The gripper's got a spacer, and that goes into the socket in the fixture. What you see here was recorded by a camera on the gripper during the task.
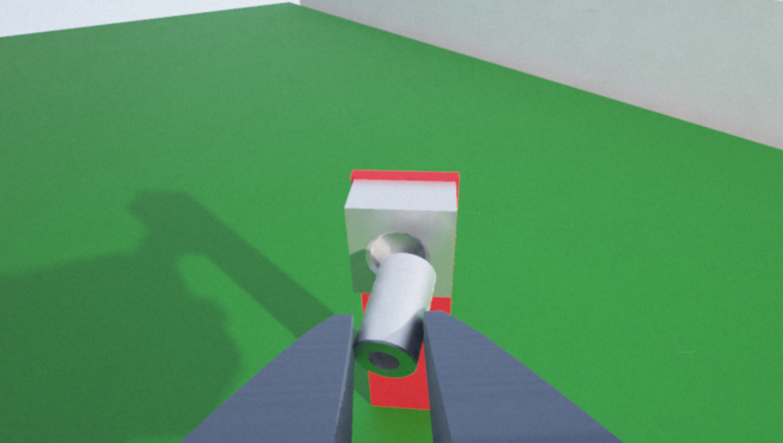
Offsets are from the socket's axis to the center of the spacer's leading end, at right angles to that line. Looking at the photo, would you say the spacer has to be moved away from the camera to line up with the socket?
Yes
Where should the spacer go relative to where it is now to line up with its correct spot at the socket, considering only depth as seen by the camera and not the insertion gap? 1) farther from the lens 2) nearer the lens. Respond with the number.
1
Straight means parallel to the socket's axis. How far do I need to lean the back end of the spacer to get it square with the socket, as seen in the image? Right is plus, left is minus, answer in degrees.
7°
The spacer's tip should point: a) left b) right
a
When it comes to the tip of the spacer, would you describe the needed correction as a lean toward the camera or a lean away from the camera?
Away
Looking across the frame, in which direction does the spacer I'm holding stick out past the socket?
To the right.
